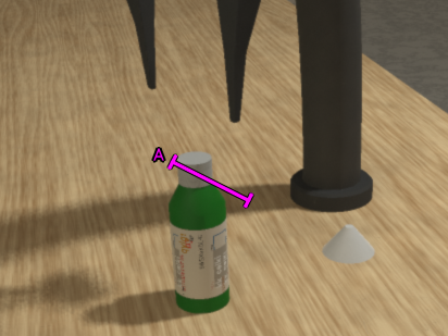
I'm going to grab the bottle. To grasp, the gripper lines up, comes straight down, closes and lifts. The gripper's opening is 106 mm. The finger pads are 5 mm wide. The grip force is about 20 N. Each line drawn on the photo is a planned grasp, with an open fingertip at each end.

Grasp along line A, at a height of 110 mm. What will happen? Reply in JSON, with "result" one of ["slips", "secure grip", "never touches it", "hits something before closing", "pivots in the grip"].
{"result": "slips"}
